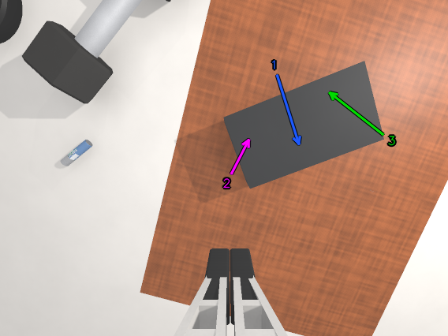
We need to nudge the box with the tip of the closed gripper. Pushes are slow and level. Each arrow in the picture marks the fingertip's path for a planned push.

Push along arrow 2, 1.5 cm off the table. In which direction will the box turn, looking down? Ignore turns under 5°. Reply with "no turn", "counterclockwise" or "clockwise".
clockwise
